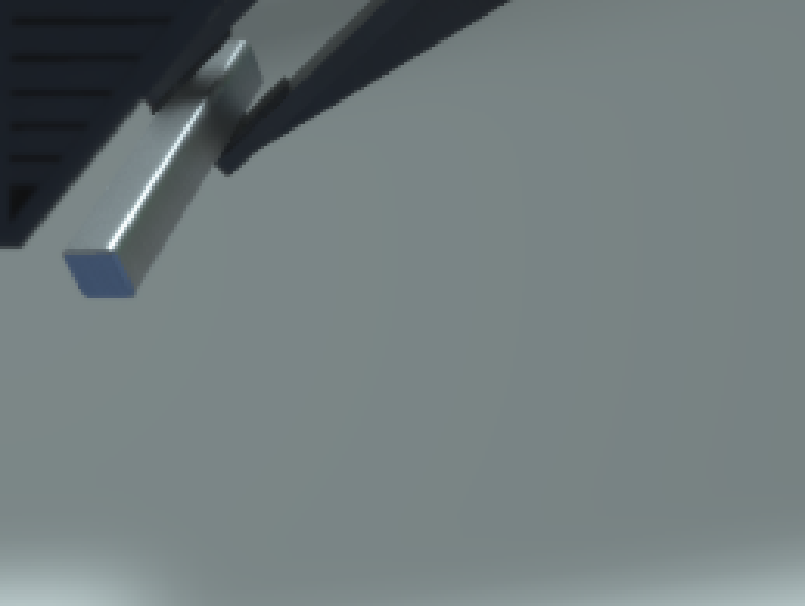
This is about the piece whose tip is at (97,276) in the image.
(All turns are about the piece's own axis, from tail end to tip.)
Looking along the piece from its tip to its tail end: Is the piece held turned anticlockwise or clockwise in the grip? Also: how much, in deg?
30.1° clockwise

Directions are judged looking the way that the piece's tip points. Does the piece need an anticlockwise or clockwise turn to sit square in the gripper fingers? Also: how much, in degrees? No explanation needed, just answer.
30.1° clockwise

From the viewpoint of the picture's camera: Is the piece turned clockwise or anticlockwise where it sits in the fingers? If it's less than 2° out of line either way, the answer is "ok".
clockwise

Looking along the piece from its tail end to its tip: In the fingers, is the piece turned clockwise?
no
